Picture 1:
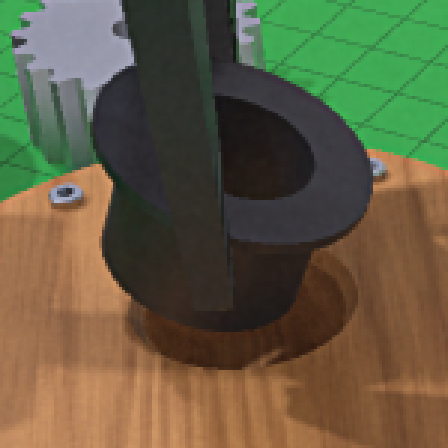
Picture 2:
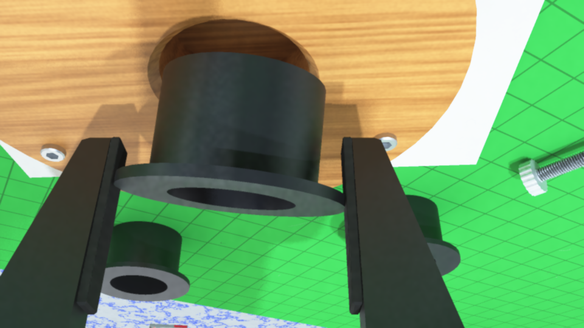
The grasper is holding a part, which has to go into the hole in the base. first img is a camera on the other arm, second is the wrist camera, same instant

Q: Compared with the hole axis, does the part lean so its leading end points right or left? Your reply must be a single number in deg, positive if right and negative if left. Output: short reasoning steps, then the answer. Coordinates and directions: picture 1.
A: Leading end at [201, 260]
20 mm back along its center line: [232, 157]
If it were straight, that would be at [184, 145]
The difference has a component of 46.0 px right
At about 6.91 px/mm, that's 46.0 / 6.91 = 6.7 mm
Its back end leans asin(6.7 / 20) = 20° that way, so its leading end points left
Answer: -20
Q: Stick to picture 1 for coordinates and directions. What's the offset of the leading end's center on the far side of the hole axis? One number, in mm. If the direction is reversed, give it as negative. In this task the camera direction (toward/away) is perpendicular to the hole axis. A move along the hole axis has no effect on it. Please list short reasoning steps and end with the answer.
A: Picture 1: leading end at [201, 260], hole at [244, 300]
Picture 2: leading end at [245, 85], hole at [234, 83]
Let g be the gap along the axis, d the offset away from picture 1's camera, and s the offset to the right in picture 1
s ≈ -5.6 mm
In picture 1 it looks 6.7 mm out along the axis: 0.82 g + 0.57 d + 0.01 s = 6.7
In picture 2 it looks 2.1 mm across the axis (right is positive): 0.97 d + 0.25 s = 2.1
Solving: g = 5.7 mm, d = 3.6 mm
Answer: +3.6
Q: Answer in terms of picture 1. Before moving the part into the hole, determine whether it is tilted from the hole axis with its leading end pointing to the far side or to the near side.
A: far side
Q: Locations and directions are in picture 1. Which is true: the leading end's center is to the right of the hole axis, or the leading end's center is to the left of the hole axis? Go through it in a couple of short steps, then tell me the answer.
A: Leading end at [201, 260], hole at [244, 300]
Gap along the axis ≈ 5.7 mm
Pushed straight in, it lands at [205, 291]
Its miss has a component of 36.5 px left
Scale that way ≈ 6.53 px/mm
Offset = 36.5 / 6.53 = 5.6 mm
Answer: left
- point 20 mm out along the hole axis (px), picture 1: [229, 188]
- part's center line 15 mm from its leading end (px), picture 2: [236, 161]
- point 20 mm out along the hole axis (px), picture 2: [228, 165]
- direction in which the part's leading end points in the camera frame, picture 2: [0.10, -0.97, 0.20]
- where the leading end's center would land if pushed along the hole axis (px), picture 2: [246, 63]
